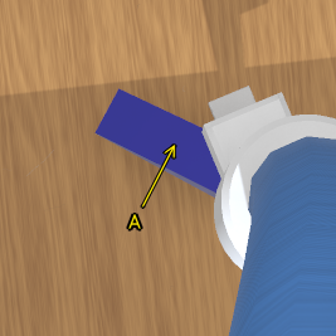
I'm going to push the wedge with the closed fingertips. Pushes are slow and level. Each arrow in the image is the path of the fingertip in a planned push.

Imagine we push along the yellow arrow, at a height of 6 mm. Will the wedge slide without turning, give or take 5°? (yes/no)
no
